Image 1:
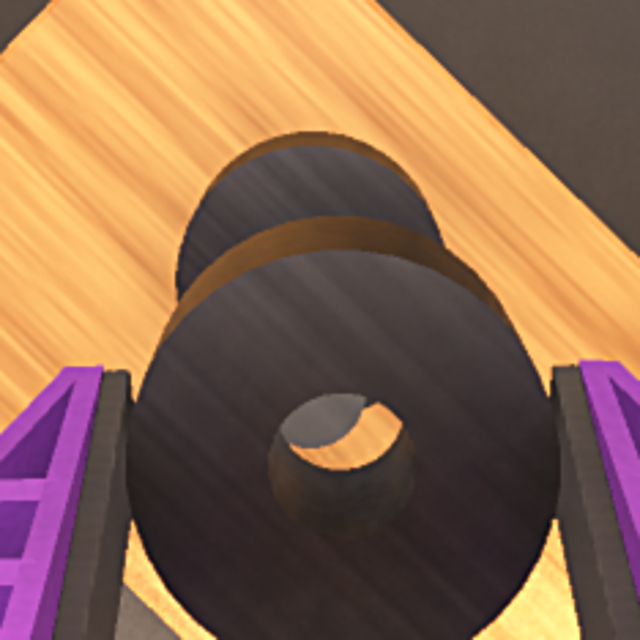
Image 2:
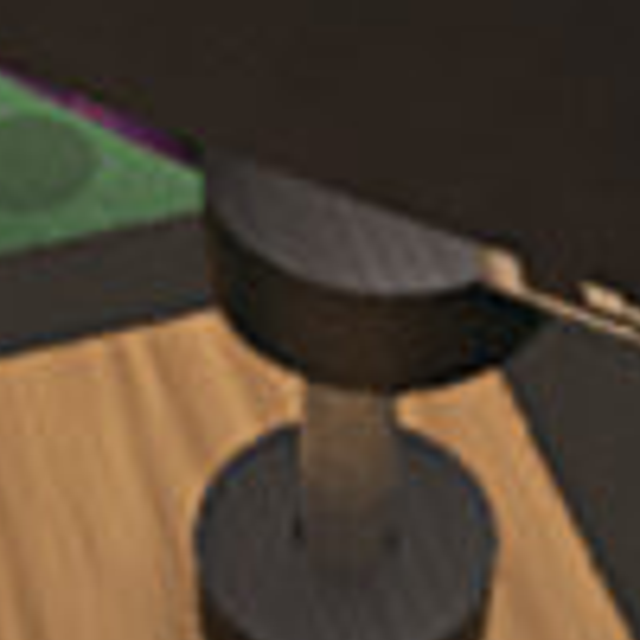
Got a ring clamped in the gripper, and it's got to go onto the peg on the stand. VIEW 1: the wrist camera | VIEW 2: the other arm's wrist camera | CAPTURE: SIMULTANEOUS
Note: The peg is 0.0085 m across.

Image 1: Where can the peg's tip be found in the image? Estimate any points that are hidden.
(309, 393)
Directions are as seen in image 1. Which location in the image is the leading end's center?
(339, 405)
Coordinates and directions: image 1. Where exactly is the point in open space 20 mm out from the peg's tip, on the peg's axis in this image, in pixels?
(307, 502)
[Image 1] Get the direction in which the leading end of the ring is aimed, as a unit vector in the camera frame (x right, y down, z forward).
[0.02, -0.03, 1.00]
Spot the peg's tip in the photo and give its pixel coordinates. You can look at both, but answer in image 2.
(354, 284)
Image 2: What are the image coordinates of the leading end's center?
(383, 260)
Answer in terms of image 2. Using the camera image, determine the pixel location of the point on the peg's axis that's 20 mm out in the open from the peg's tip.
(361, 98)
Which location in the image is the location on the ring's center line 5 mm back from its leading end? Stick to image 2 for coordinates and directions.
(385, 215)
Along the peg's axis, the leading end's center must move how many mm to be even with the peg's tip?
3.6 mm
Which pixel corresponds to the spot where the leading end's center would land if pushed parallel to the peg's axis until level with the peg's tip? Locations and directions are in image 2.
(381, 290)
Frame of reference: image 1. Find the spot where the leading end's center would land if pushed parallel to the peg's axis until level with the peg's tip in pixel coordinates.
(339, 389)
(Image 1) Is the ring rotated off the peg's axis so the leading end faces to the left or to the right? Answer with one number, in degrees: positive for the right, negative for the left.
0.0
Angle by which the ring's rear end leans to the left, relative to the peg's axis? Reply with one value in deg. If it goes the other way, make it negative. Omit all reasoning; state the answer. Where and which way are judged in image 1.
0.0
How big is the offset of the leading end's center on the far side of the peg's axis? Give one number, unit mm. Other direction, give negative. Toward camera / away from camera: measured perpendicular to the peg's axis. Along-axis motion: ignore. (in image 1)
-0.3
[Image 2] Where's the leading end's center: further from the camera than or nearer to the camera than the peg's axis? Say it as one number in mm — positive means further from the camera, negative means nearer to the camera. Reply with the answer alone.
-0.6
